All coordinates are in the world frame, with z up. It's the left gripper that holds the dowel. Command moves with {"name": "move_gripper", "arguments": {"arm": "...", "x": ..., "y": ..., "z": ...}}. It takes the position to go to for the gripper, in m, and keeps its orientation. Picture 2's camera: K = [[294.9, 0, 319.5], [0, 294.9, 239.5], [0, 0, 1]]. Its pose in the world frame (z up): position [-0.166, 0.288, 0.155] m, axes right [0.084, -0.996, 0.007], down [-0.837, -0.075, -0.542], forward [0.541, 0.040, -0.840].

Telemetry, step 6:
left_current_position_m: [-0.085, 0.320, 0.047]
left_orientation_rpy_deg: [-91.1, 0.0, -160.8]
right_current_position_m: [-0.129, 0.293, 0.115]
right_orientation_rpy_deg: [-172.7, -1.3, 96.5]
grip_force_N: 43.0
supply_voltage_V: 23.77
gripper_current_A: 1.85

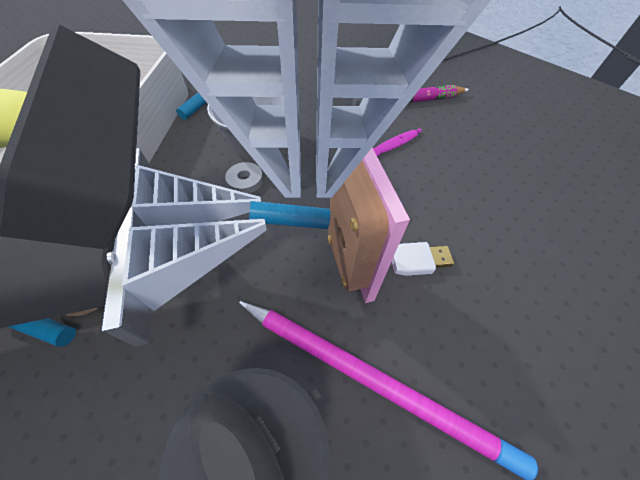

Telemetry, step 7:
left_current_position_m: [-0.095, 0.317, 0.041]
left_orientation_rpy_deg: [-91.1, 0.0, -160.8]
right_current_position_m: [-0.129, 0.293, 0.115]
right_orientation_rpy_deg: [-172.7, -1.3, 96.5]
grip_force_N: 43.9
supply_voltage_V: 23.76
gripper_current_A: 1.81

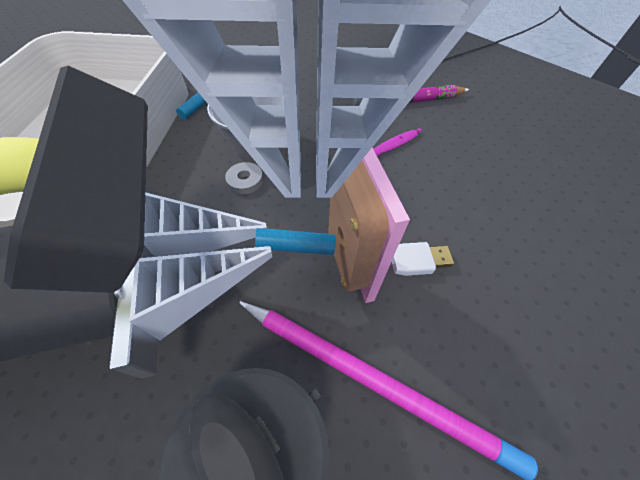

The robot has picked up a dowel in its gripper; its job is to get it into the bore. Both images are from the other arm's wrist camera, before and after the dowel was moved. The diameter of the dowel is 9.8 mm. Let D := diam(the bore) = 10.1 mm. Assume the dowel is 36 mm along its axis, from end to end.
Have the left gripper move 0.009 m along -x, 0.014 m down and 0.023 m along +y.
{"name": "move_gripper", "arguments": {"arm": "left", "x": -0.104, "y": 0.340, "z": 0.027}}
